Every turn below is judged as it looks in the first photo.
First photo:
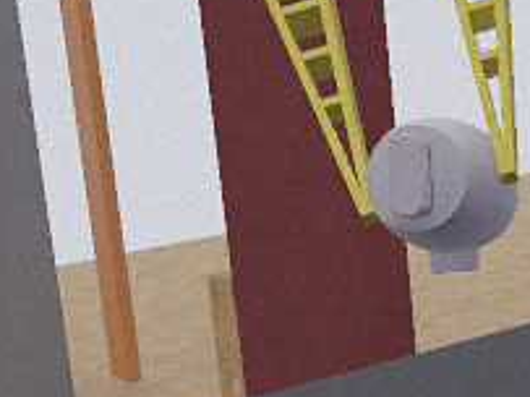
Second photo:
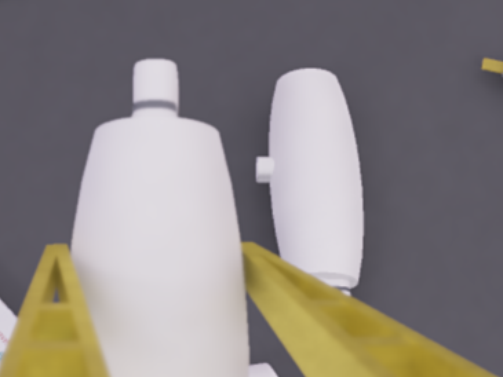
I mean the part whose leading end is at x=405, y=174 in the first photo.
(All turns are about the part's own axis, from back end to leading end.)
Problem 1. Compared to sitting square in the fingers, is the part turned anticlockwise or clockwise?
clockwise
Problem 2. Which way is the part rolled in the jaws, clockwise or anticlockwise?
clockwise
